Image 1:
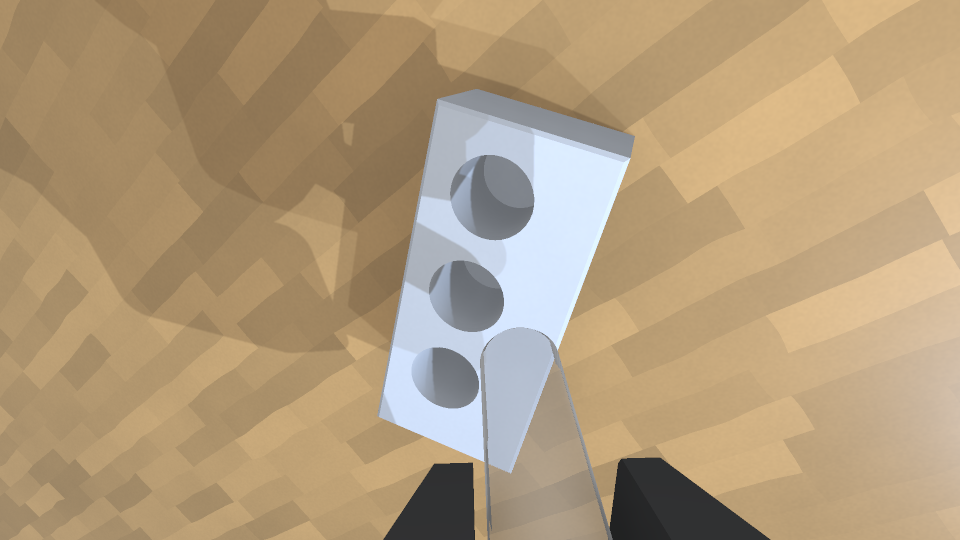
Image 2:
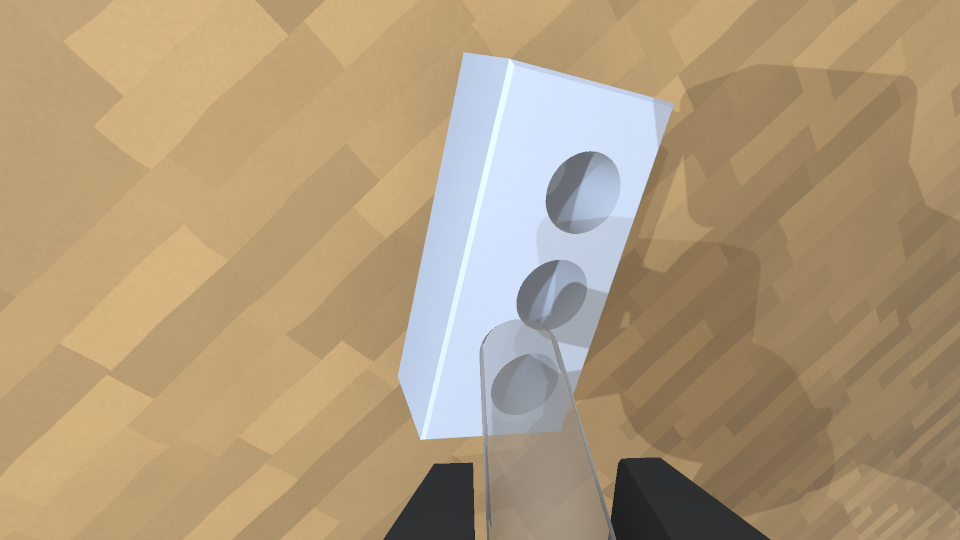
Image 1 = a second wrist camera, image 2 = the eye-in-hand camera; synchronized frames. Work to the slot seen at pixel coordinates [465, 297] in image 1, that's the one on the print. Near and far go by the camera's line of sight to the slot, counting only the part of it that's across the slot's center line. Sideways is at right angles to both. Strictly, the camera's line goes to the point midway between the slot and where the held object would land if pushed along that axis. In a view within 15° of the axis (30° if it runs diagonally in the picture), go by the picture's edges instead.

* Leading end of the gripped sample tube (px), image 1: x=518, y=357
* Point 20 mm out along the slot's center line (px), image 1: x=418, y=360
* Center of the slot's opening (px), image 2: x=552, y=296
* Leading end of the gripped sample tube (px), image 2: x=518, y=350
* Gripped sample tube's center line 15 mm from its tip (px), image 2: x=530, y=424
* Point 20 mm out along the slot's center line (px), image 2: x=619, y=360
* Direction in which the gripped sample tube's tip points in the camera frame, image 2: [-0.02, -0.42, 0.91]
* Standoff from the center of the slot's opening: 14.0 mm
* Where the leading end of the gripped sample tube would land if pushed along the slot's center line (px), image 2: x=483, y=304
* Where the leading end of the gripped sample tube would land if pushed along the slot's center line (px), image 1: x=538, y=312

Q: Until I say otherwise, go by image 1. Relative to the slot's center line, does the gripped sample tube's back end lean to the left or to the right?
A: Right

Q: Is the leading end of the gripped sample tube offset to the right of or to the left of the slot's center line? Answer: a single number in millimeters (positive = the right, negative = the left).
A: 11.7

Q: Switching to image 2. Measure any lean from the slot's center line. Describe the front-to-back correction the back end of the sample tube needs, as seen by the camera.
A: Leaning away from the camera

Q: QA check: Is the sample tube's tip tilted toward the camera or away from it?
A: The tip is tilted 12° away from the camera.

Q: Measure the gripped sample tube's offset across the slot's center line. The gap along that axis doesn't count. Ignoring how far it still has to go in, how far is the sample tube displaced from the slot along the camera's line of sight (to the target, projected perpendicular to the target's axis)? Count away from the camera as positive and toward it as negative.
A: -8.4 mm

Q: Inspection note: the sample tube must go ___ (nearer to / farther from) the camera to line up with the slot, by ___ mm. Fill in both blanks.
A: Farther from, 8.4 mm
